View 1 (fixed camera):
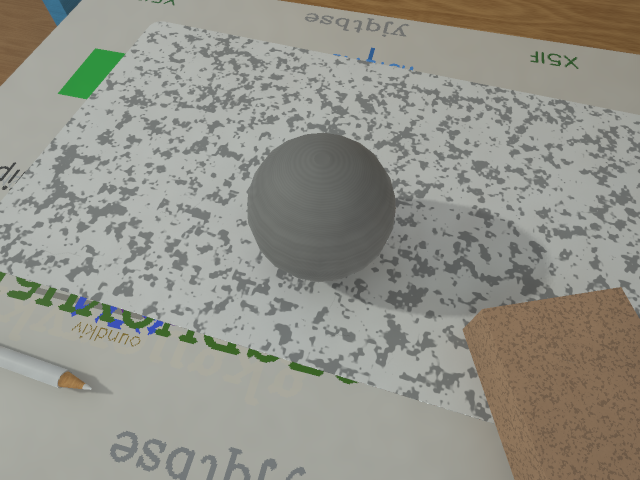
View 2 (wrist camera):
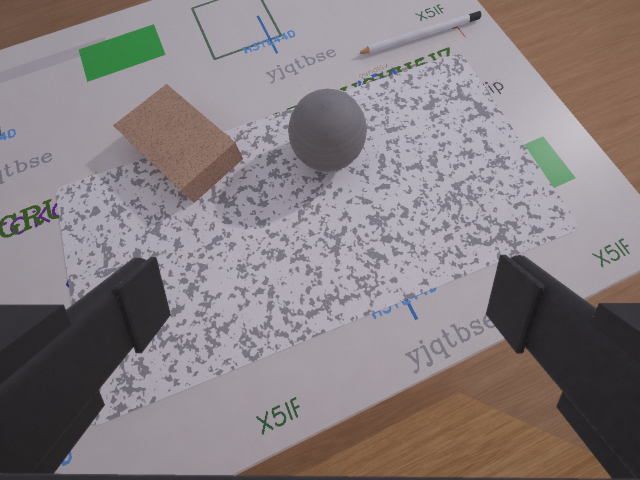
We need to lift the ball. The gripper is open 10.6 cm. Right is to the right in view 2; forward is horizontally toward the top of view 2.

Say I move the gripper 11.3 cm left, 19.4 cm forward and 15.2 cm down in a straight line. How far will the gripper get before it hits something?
About 19.2 cm
